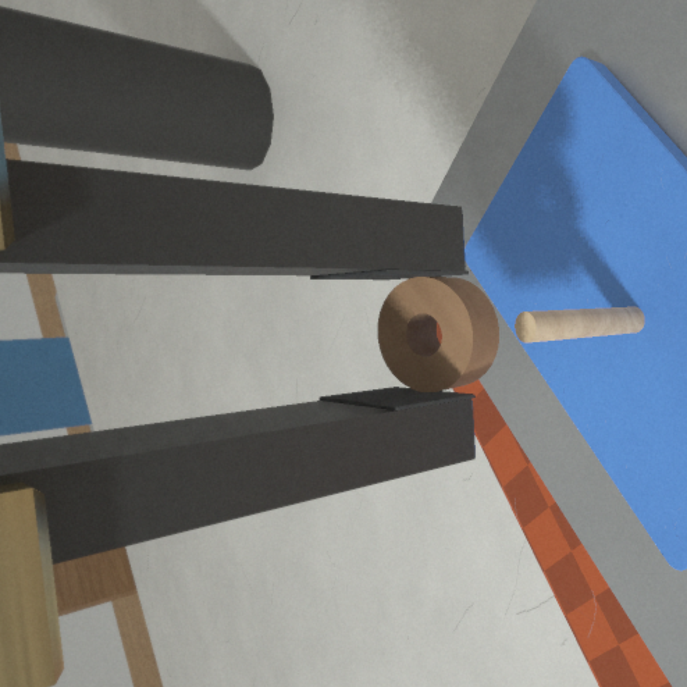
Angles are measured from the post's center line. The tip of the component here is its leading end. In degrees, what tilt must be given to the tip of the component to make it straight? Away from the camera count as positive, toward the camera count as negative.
-17°

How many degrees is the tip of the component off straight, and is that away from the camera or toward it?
17°, away from the camera

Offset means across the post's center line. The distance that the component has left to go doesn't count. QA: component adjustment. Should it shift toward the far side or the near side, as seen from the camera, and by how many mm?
Near side, 1.3 mm

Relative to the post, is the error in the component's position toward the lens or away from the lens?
Away from the lens

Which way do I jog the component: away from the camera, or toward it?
toward
